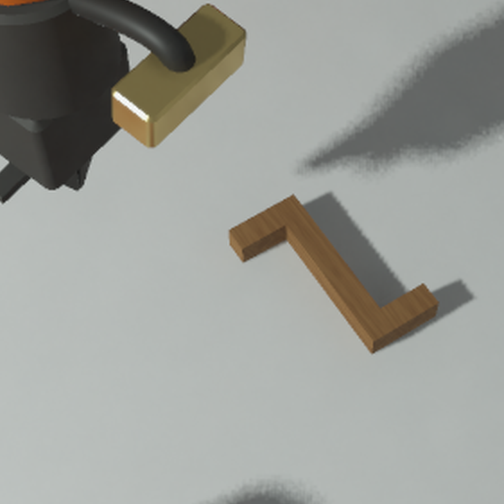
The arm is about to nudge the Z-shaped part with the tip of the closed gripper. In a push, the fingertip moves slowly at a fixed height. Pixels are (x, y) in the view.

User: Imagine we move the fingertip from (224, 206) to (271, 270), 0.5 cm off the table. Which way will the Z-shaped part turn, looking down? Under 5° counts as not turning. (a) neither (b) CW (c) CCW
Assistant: c
